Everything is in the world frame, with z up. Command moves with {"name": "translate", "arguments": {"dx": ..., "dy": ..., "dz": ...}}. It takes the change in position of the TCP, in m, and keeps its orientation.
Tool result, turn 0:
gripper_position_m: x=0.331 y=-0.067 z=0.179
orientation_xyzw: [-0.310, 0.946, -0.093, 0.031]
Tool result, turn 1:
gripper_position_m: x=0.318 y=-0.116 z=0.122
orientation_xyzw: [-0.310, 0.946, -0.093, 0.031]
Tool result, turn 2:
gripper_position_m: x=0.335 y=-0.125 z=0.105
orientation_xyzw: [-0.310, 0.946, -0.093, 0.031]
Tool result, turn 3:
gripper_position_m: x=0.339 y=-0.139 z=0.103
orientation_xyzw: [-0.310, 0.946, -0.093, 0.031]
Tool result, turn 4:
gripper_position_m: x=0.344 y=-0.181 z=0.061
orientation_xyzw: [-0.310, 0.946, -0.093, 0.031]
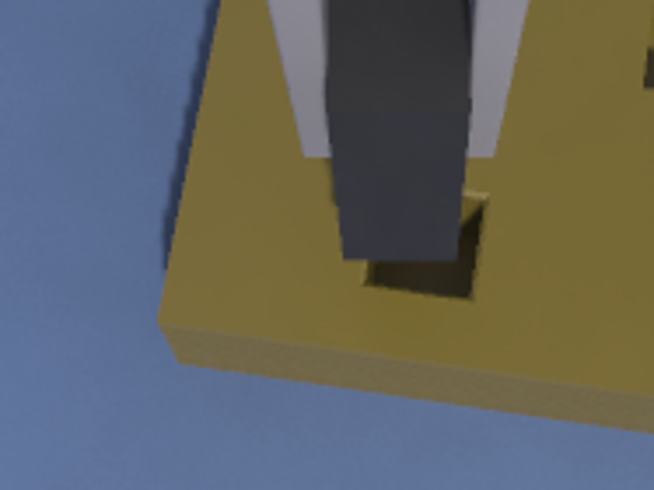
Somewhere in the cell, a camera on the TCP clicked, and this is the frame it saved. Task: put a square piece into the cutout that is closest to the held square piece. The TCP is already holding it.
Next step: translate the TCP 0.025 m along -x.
{"name": "translate", "arguments": {"dx": -0.025, "dy": 0.000, "dz": 0.000}}
